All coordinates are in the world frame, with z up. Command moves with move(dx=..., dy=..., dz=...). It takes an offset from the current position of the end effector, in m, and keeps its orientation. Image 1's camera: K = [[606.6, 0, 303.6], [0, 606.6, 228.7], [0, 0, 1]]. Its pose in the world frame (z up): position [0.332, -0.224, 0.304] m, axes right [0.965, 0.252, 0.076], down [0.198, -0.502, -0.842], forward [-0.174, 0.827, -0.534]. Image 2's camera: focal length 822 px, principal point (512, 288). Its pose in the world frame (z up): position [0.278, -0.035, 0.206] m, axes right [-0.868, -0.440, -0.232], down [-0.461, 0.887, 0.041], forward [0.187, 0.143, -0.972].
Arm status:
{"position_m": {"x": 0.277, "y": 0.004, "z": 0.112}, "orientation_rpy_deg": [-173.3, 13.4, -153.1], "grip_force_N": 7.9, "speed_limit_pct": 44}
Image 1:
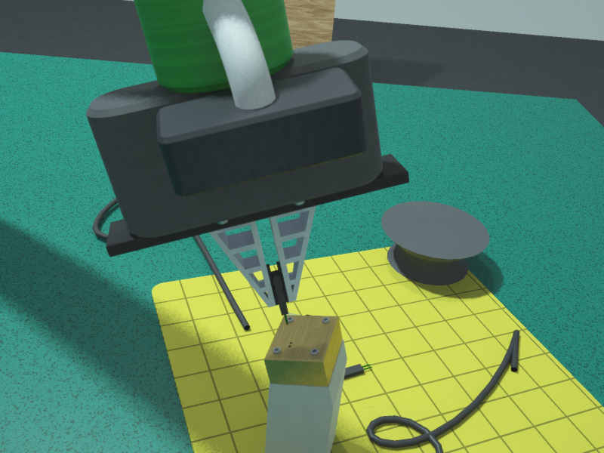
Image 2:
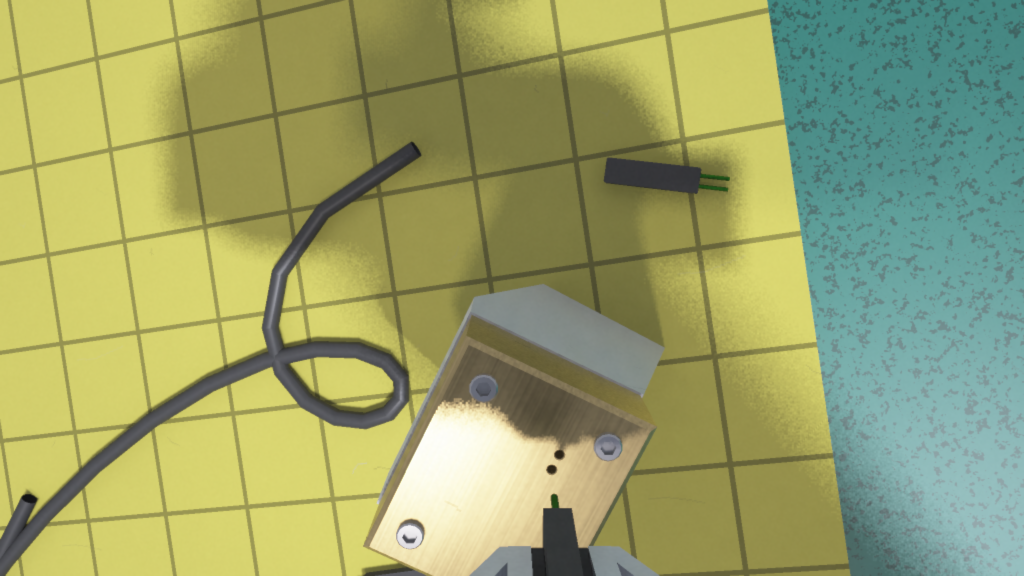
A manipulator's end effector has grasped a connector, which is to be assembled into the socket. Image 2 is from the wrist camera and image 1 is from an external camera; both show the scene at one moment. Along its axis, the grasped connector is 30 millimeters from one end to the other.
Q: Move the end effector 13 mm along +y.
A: move(dx=0.000, dy=0.013, dz=0.000)
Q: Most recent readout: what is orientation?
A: [-173.3, 13.4, -153.1]
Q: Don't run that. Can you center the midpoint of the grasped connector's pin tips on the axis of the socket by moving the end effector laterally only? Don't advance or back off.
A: move(dx=0.000, dy=-0.001, dz=0.000)
